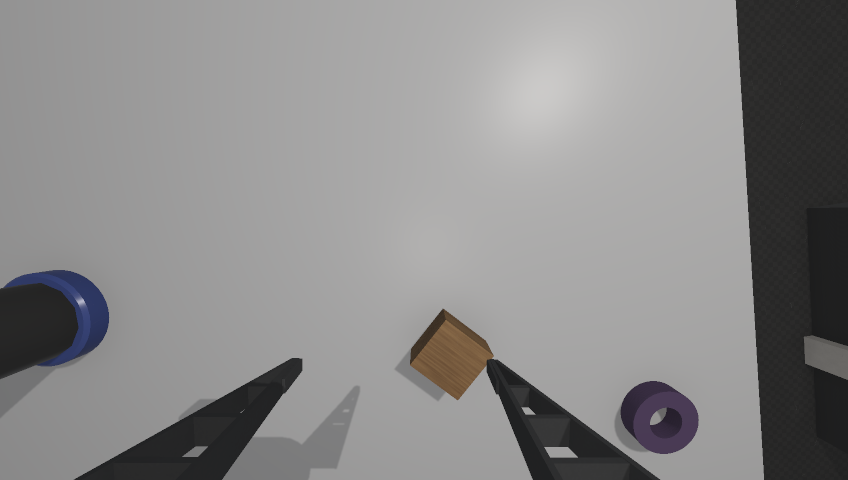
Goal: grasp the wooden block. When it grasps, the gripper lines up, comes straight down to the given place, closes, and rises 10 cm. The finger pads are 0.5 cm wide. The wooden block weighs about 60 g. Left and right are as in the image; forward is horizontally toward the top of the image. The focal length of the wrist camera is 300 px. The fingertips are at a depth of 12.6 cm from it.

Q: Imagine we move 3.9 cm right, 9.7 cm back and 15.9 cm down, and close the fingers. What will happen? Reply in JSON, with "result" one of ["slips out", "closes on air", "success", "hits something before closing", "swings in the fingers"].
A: {"result": "slips out"}
